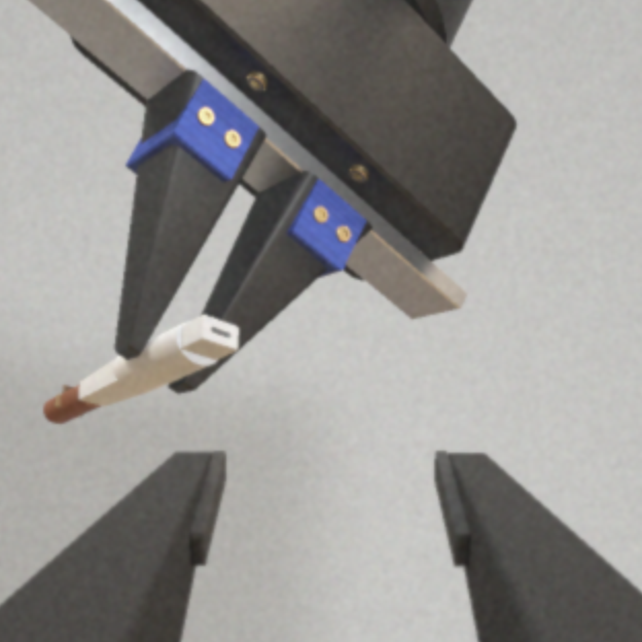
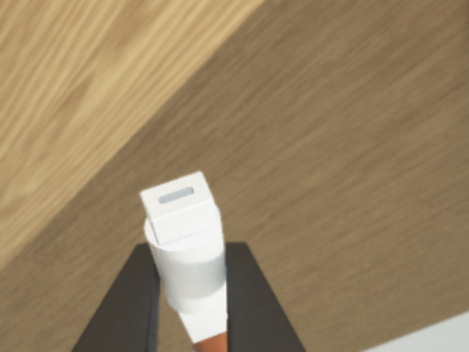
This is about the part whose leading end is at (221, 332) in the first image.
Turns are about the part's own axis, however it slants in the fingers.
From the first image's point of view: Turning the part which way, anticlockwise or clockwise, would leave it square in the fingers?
Clockwise
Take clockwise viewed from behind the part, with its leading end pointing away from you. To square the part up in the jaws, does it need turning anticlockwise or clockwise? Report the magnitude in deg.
Anticlockwise, 20°
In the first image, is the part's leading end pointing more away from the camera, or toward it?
Toward
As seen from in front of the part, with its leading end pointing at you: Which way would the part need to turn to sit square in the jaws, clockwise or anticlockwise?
Clockwise
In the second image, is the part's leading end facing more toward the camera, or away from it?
Toward
